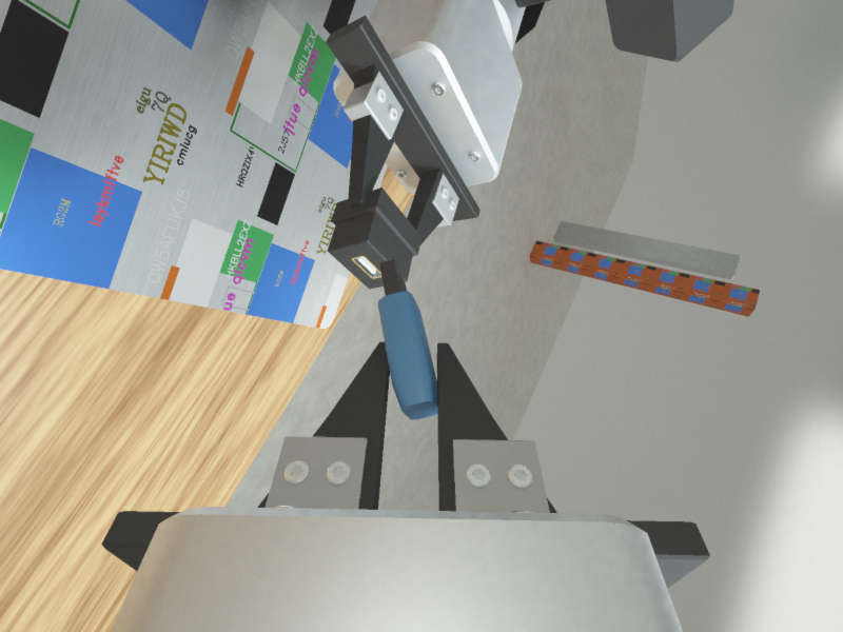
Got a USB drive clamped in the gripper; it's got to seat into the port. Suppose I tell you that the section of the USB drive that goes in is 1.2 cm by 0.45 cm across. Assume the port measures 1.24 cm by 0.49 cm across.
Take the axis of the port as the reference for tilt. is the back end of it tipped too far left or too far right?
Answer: right
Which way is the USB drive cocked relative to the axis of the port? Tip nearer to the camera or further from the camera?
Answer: further
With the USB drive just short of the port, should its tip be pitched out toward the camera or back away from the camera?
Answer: Out toward the camera
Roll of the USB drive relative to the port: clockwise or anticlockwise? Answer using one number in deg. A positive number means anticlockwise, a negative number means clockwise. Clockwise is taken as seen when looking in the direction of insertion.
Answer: -17
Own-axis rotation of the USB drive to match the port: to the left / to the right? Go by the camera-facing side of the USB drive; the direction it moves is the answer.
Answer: left
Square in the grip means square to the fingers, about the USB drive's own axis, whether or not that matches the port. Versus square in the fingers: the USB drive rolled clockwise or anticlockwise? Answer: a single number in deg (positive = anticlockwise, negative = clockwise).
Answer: +13
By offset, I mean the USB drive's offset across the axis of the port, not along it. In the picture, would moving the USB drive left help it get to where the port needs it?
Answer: Yes
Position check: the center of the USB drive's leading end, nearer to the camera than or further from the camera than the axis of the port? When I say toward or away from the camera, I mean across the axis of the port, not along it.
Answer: nearer
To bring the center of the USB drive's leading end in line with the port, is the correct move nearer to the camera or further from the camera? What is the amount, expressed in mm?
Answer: 30 mm further
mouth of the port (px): (368, 267)
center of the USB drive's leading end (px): (392, 272)
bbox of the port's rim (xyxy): [352, 256, 382, 277]
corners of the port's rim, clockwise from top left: (352, 259), (363, 256), (382, 275), (372, 277)
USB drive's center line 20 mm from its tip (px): (404, 331)
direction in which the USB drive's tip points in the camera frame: [-0.20, -0.85, 0.49]
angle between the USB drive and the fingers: 21 degrees
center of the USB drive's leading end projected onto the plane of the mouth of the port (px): (403, 223)
